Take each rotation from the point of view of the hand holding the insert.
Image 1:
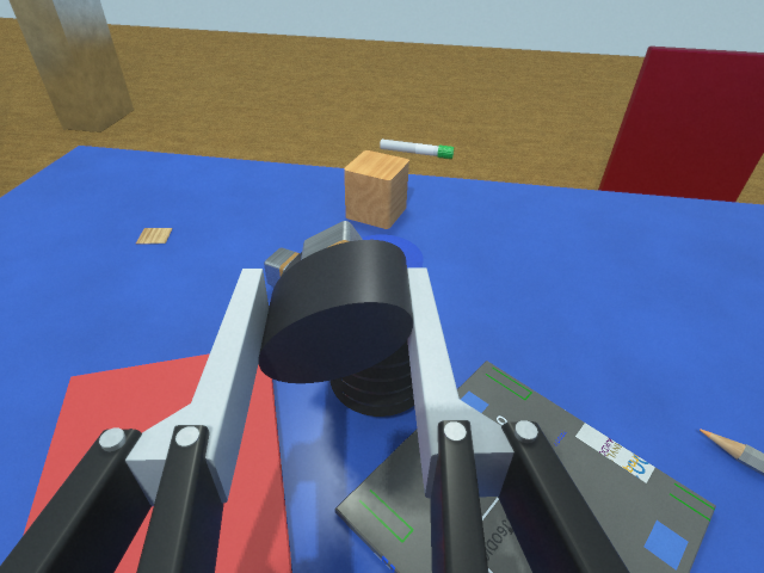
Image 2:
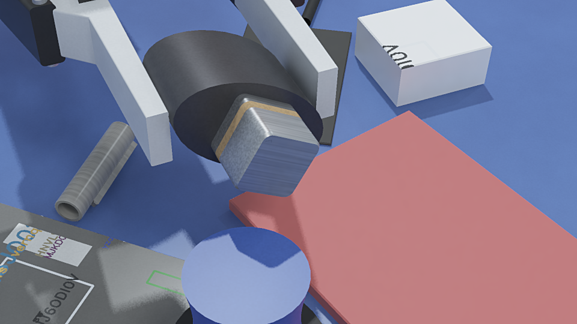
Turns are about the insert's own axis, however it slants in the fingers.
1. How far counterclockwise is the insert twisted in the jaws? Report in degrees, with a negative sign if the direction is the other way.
31
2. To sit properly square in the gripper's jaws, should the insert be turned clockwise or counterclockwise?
clockwise
